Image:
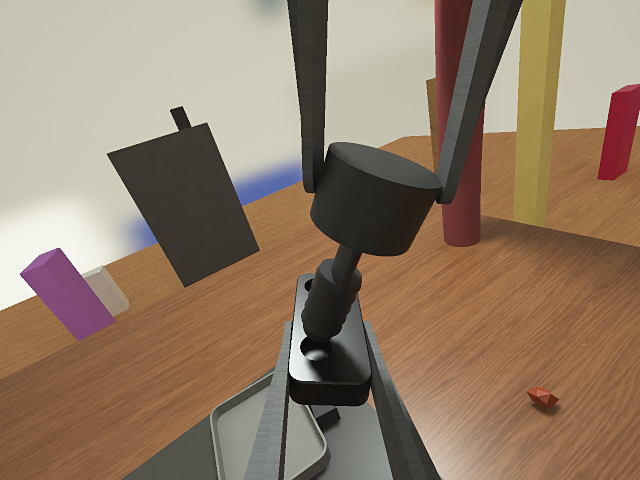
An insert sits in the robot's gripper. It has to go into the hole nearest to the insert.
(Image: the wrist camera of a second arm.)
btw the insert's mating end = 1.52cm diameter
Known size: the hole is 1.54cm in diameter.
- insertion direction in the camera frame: [0.01, 0.88, 0.48]
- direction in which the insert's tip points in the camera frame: [-0.25, 0.82, 0.51]
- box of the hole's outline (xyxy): [300, 334, 331, 360]
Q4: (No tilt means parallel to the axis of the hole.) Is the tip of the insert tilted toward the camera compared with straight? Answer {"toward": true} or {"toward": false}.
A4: {"toward": false}
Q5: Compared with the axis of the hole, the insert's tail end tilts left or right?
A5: right
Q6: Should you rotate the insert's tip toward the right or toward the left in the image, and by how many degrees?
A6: Toward the right, 14.6°
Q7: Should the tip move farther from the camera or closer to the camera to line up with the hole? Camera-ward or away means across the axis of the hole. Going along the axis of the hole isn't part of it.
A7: closer
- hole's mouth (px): (316, 346)
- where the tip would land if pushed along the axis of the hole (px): (317, 339)
